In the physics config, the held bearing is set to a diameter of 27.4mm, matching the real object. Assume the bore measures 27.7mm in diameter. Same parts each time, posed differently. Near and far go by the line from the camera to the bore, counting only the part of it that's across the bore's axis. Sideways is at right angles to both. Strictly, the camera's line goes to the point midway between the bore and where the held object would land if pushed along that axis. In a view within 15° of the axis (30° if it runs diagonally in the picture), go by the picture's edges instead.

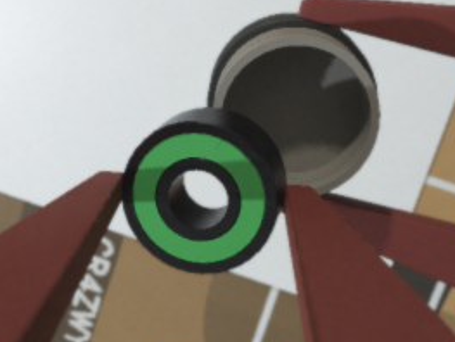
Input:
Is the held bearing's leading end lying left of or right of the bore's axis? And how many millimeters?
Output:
left, 15.8 mm
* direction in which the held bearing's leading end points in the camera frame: [0.23, -0.29, 0.93]

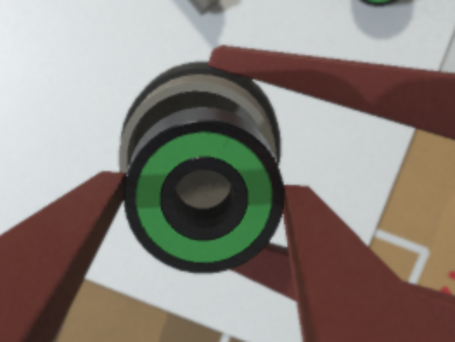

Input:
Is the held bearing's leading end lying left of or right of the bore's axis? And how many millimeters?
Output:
right, 1.7 mm
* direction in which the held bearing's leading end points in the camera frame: [0.00, -0.28, 0.96]

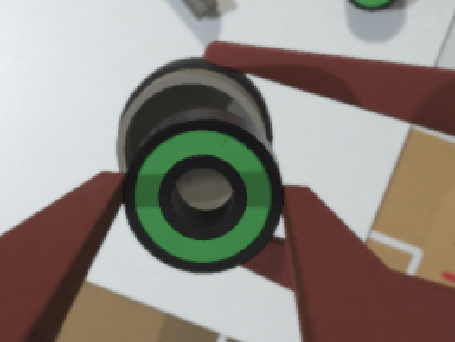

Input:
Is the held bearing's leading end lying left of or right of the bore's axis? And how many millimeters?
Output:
right, 3.6 mm
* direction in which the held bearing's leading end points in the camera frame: [0.06, -0.24, 0.97]

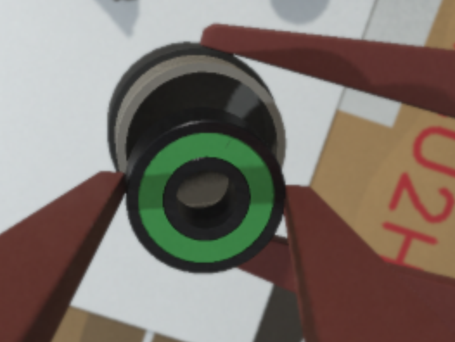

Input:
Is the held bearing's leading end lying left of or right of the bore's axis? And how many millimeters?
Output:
left, 3.0 mm
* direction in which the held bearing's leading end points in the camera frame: [-0.09, -0.29, 0.95]

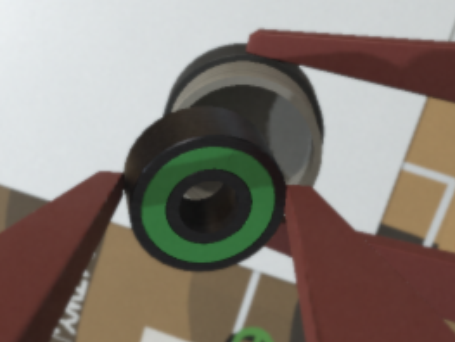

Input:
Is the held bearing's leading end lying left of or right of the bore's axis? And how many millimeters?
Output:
left, 7.9 mm
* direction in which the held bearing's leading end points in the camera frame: [-0.16, -0.50, 0.85]

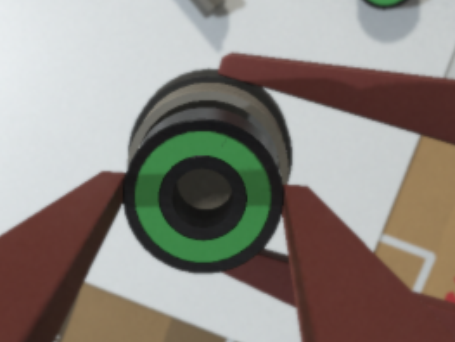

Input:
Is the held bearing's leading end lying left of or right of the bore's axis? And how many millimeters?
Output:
0.0 mm
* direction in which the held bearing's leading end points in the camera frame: [0.06, -0.26, 0.97]

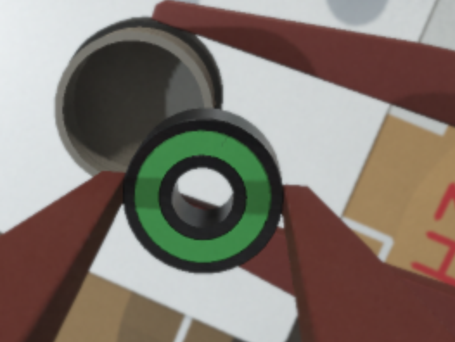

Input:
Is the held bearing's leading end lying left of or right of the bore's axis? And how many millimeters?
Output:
right, 14.7 mm
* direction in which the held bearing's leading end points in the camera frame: [0.07, -0.25, 0.97]

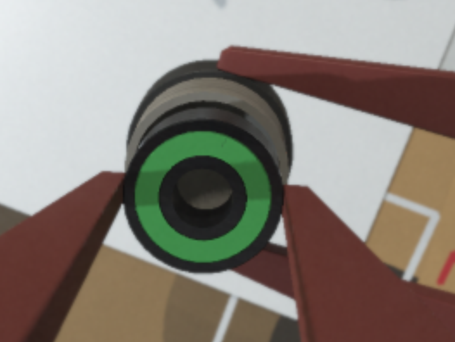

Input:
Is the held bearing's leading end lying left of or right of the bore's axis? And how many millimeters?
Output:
right, 0.2 mm
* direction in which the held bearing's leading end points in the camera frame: [0.06, -0.26, 0.97]
